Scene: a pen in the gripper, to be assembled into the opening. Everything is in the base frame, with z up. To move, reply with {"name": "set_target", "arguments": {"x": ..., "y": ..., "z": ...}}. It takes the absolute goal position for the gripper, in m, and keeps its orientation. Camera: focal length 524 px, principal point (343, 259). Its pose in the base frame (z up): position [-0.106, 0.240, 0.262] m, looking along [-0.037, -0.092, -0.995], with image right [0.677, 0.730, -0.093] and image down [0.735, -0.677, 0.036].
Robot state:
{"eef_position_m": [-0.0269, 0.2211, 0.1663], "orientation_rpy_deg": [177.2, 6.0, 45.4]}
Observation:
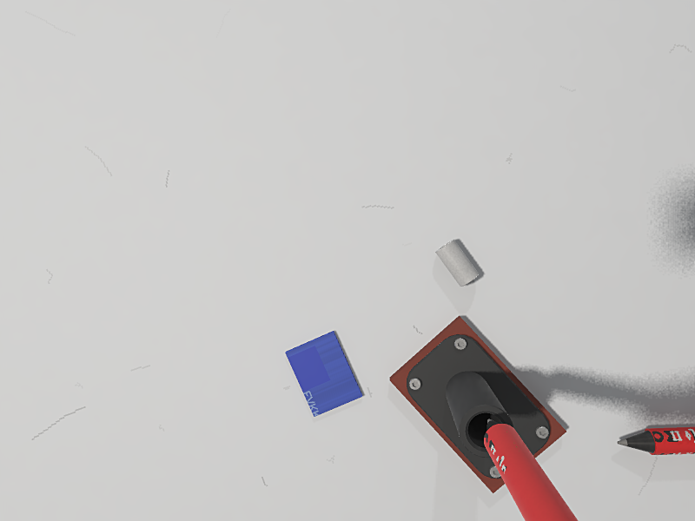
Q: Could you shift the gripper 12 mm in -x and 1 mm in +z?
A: {"name": "set_target", "arguments": {"x": -0.0389, "y": 0.2211, "z": 0.1673}}
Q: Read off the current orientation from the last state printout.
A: [177.2, 6.0, 45.4]
